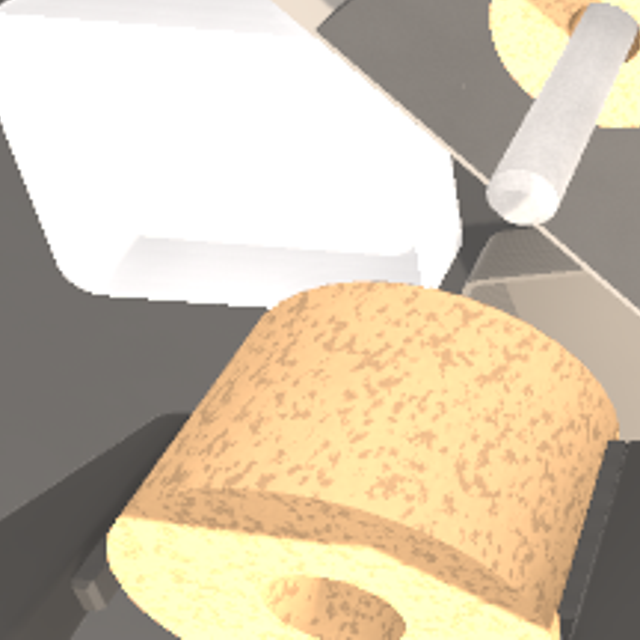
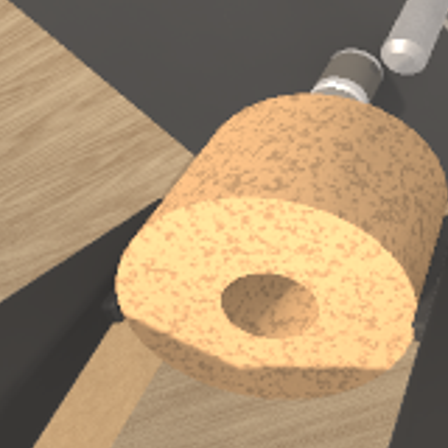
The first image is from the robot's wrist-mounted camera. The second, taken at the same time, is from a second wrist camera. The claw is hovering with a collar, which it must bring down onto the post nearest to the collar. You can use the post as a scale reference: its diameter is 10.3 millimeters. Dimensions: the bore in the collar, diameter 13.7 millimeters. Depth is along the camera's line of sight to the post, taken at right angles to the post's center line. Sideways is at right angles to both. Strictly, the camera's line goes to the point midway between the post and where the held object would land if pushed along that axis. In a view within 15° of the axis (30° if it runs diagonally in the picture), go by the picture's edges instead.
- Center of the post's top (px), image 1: (517, 207)
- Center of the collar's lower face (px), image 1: (437, 403)
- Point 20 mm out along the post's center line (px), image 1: (459, 321)
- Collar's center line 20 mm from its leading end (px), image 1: (339, 602)
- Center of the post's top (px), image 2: (400, 63)
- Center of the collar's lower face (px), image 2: (327, 189)
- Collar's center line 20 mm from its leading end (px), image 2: (273, 300)
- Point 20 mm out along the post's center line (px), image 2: (366, 135)
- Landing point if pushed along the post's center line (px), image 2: (390, 63)
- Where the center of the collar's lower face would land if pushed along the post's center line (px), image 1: (533, 206)
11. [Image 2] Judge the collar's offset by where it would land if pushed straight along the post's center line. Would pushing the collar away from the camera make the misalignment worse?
Yes
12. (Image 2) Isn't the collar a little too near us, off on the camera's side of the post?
No
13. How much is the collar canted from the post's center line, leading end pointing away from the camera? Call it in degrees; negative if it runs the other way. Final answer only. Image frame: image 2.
6
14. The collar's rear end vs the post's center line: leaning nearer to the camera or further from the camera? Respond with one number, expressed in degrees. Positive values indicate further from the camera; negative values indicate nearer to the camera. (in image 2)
-6
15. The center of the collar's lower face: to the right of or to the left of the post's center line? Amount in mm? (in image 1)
Right, 1.9 mm
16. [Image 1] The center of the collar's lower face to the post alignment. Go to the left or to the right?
Left
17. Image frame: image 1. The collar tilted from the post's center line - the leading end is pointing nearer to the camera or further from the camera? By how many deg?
Nearer, 6°
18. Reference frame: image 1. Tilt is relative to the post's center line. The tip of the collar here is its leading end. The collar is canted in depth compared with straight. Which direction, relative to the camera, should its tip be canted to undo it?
Away from the camera
